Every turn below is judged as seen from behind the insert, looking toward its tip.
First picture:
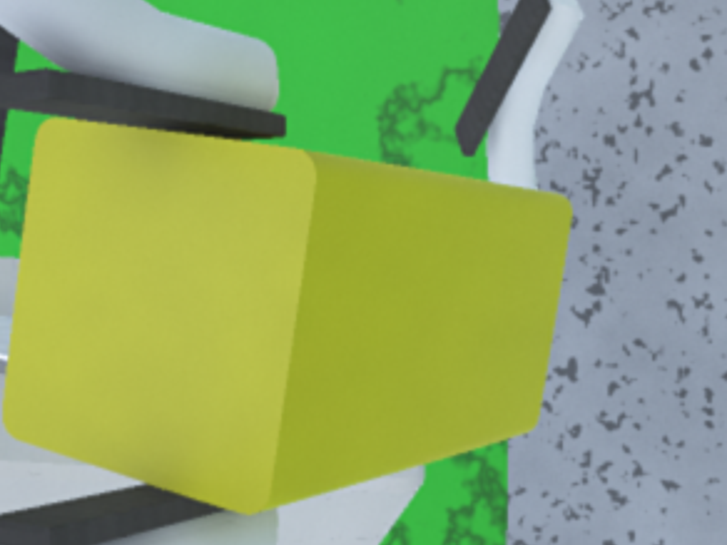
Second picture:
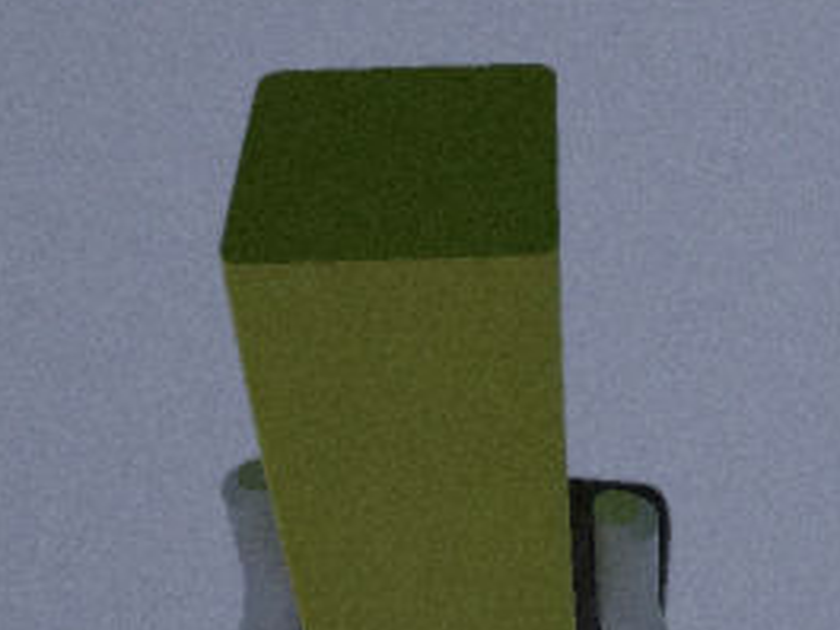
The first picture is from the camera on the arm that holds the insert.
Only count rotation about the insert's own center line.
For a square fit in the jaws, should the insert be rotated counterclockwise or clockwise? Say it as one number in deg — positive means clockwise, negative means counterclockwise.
-10
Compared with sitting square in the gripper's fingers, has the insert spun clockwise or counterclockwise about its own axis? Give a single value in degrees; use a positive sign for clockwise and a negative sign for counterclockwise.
10
